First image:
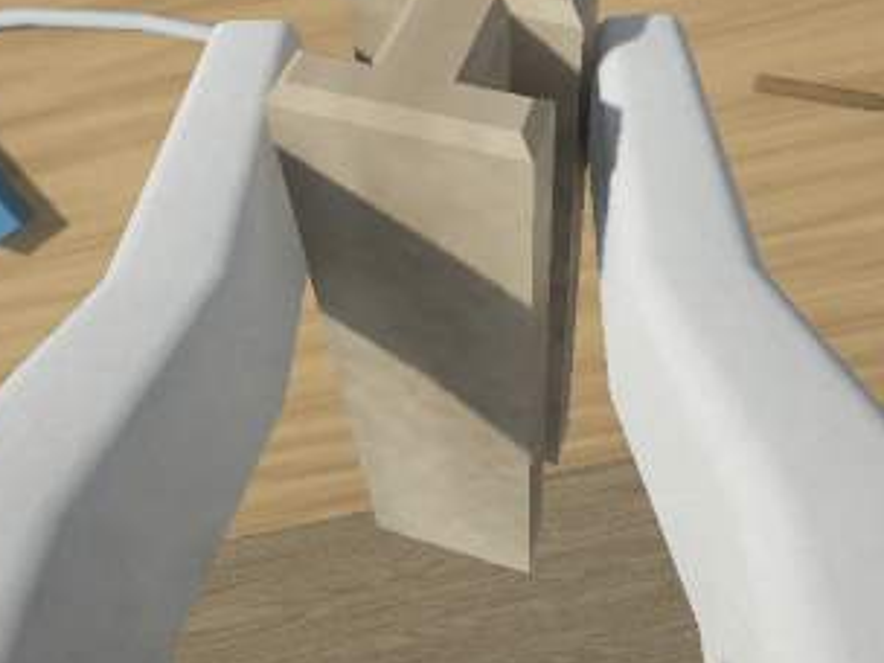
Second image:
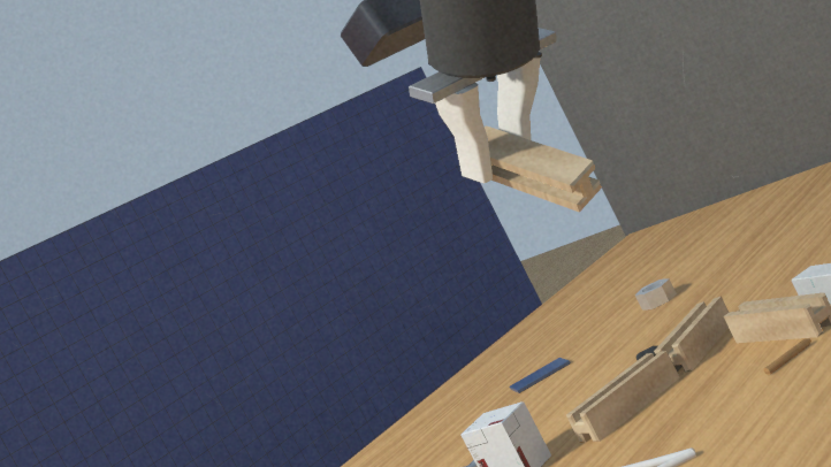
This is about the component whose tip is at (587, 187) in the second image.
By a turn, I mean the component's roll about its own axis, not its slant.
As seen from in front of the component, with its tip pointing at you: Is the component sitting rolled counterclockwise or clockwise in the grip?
Counterclockwise
